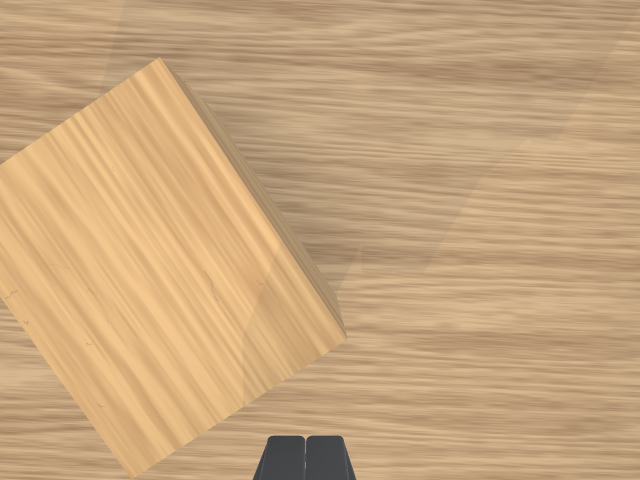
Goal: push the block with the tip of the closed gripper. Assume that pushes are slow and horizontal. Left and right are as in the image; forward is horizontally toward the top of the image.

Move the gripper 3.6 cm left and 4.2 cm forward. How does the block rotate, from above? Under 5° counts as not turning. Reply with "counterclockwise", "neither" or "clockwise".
clockwise

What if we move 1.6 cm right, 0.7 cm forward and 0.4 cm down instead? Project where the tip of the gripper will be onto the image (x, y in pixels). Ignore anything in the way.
[368, 443]
